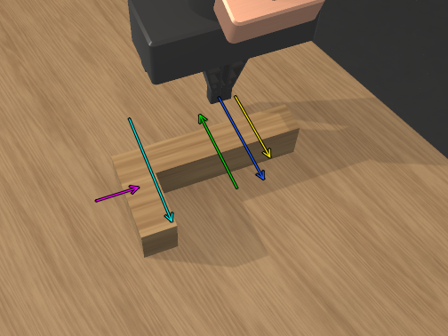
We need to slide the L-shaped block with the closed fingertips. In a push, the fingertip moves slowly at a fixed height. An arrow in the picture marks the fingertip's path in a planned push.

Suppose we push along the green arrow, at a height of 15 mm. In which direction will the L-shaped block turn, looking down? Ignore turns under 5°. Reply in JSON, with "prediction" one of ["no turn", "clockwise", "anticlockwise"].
{"prediction": "anticlockwise"}
